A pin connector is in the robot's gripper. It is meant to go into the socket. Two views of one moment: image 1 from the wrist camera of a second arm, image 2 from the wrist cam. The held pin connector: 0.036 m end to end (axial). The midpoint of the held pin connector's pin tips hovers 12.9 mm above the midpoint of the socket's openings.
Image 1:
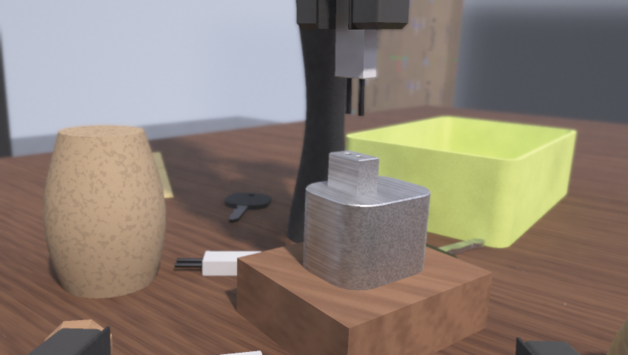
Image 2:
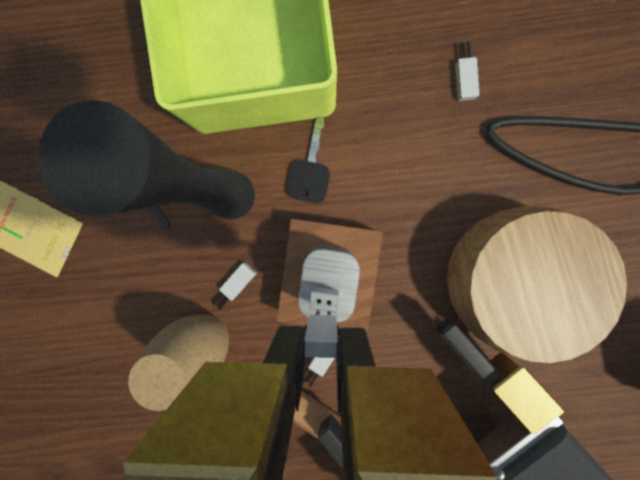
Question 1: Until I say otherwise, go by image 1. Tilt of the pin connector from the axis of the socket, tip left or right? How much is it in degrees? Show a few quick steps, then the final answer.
Tip at (354, 114)
20 mm back along its center line: (356, 48)
If it were straight, that would be at (358, 48)
The difference has a component of 2.3 px left
At about 3.32 px/mm, that's 2.3 / 3.32 = 0.7 mm
Its rear end leans asin(0.7 / 20) = 2° that way, so its tip points right
Answer: right, 2°

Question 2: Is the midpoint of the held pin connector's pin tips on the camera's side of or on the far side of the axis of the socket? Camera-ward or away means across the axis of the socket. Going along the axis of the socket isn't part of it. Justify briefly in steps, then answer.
Image 1: tip at (354, 114), socket at (353, 154)
Image 2: tip at (323, 312), socket at (323, 302)
Let g be the gap along the axis, d the offset away from image 1's camera, and s the offset to the right in image 1
s ≈ -0.6 mm
In image 1 it looks 12.5 mm out along the axis: 0.98 g + 0.19 d = 12.5
In image 2 it looks 4.5 mm out along the axis: 0.26 g - 0.69 d - 0.67 s = 4.5
Solving: g = 13.0 mm, d = -1.1 mm
Answer: camera's side

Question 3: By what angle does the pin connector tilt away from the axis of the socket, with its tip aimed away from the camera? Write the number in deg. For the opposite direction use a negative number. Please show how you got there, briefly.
If it were straight, the pin connector would be seen about 84° from end-on
It's seen about 81° from end-on
Its rear end leans 84 - 81 = 3° towards the camera, so its tip points away from the camera
Answer: 3
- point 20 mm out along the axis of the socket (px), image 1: (357, 91)
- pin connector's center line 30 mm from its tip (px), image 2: (321, 341)
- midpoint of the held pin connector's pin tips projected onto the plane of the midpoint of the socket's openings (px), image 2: (324, 304)
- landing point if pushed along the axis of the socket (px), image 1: (352, 155)
